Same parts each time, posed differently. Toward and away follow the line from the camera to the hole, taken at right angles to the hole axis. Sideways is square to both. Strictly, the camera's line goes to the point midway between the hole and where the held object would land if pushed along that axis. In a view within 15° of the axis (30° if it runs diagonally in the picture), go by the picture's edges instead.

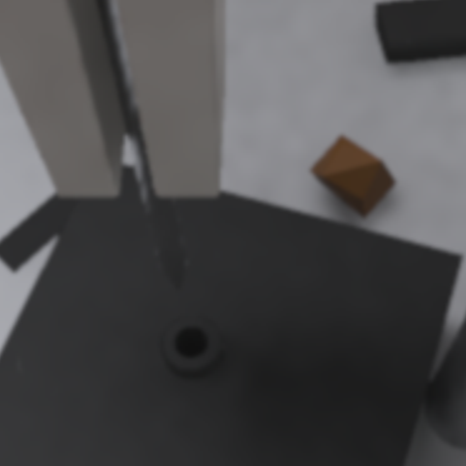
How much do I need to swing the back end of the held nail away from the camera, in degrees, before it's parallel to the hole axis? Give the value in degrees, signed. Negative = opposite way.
-3

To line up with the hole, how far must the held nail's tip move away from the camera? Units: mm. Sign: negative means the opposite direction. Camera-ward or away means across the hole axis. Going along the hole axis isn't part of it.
0
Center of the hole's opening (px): (191, 342)
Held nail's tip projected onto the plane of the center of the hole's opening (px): (191, 342)
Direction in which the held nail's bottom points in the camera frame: [0.02, 0.59, 0.81]

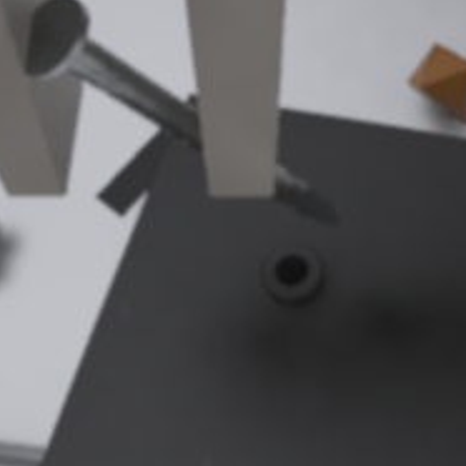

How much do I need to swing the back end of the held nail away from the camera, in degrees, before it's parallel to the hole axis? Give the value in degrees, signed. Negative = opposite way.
1
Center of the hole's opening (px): (291, 270)
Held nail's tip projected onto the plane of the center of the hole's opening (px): (352, 265)
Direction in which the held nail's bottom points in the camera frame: [0.49, 0.30, 0.82]

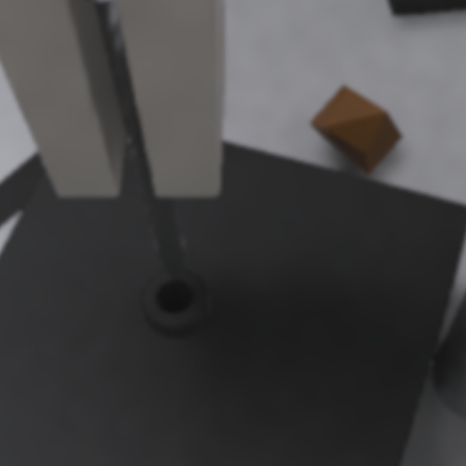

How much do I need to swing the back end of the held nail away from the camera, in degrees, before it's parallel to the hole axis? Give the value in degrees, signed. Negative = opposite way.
-1

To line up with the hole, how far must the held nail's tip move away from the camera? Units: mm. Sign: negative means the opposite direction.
-1
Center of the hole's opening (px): (174, 296)
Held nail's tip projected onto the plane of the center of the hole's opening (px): (179, 287)
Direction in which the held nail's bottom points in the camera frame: [0.02, 0.55, 0.83]

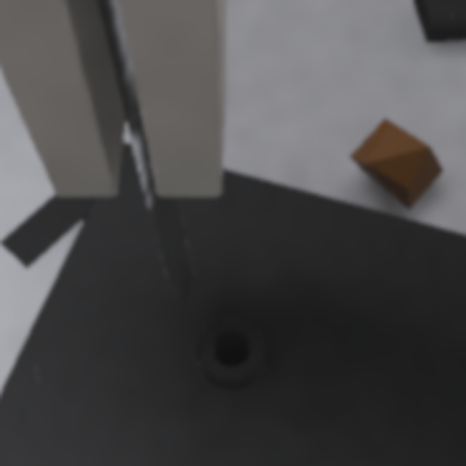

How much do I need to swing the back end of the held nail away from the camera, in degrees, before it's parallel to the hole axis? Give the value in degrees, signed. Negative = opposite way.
-7

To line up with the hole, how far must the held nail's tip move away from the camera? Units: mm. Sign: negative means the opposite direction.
-7
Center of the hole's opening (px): (231, 348)
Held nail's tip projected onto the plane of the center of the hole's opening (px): (188, 311)
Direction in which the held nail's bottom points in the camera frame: [0.05, 0.63, 0.78]

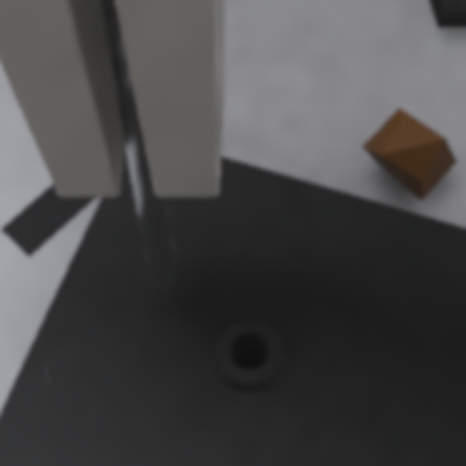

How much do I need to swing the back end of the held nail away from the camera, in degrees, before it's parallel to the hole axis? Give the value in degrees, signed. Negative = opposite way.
-9

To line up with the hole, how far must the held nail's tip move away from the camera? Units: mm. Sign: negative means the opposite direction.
-10
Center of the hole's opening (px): (249, 351)
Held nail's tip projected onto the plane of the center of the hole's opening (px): (167, 298)
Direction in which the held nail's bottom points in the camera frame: [-0.02, 0.62, 0.78]

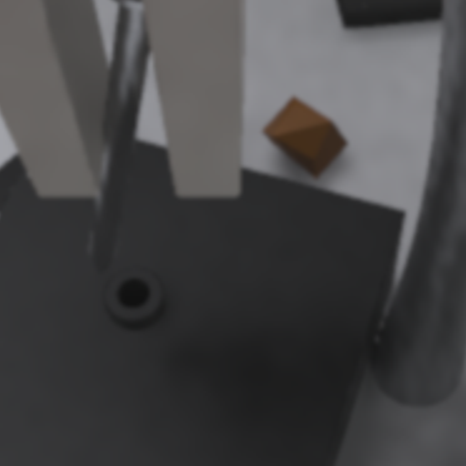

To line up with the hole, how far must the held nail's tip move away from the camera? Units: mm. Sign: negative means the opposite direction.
5
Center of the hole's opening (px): (133, 293)
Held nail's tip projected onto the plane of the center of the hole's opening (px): (119, 323)
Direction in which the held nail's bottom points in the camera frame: [-0.23, 0.52, 0.82]

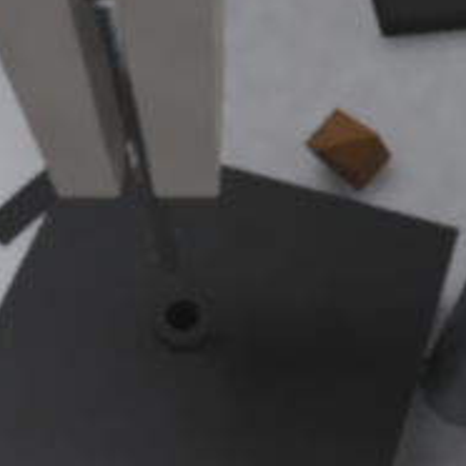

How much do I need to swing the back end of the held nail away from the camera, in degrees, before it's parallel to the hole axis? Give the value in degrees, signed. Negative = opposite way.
0

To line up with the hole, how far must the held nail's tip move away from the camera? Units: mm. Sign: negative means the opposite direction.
0
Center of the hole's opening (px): (182, 315)
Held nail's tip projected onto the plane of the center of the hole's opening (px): (182, 315)
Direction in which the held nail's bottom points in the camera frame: [0.00, 0.53, 0.85]

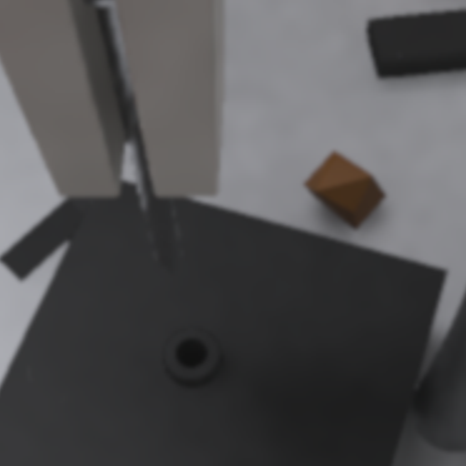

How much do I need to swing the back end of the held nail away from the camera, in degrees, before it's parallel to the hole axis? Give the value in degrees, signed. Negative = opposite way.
0

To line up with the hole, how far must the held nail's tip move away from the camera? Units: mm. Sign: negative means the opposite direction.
0
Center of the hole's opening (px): (191, 353)
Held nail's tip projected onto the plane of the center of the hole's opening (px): (191, 353)
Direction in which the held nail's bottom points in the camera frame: [0.00, 0.53, 0.85]
